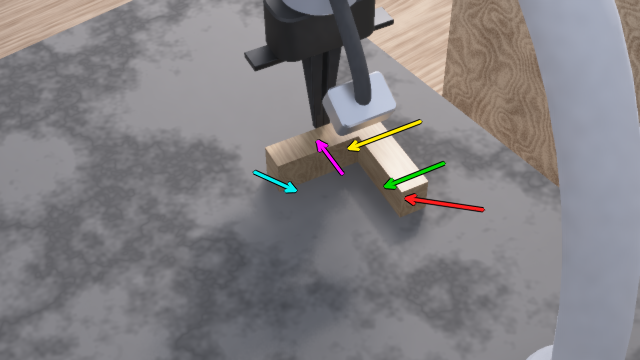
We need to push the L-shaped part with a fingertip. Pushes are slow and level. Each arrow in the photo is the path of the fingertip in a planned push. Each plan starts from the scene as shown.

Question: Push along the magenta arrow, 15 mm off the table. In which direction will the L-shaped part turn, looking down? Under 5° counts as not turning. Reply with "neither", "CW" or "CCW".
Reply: CW

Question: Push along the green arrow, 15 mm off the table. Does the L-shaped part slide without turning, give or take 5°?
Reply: No

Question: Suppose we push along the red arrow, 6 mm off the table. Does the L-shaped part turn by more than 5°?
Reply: Yes.
